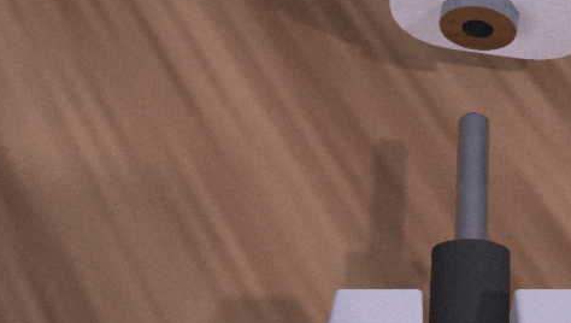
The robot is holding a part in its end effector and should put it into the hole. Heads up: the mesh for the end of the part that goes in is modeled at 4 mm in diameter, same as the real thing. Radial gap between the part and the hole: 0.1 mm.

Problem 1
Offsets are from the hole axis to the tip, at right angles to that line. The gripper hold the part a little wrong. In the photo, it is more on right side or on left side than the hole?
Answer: Right side
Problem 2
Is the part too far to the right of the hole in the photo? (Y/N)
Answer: Y
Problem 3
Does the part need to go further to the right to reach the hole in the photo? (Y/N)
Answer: N
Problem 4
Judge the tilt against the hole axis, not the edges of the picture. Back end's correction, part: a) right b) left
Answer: b
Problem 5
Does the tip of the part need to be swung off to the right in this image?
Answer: Yes.
